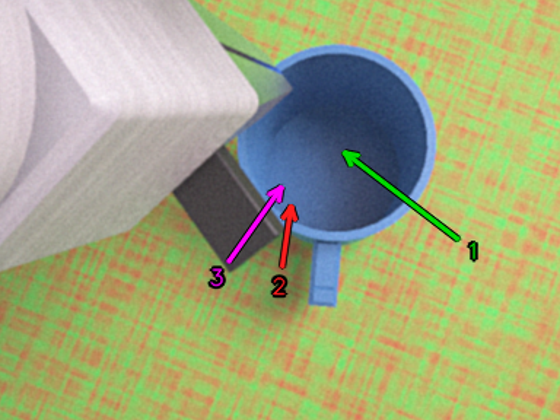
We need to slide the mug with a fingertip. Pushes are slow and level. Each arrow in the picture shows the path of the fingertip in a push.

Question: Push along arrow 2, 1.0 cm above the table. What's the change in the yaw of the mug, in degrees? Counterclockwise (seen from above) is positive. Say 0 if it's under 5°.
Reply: -17
